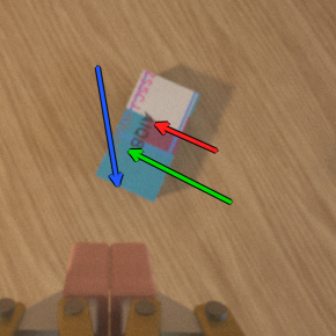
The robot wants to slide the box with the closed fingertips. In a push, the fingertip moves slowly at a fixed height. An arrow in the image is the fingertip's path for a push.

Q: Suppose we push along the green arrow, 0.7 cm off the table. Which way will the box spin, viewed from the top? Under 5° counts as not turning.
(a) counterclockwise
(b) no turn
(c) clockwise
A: c

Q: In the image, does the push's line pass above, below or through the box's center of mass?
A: Below it

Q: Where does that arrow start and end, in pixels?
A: From (230, 201) to (130, 151)
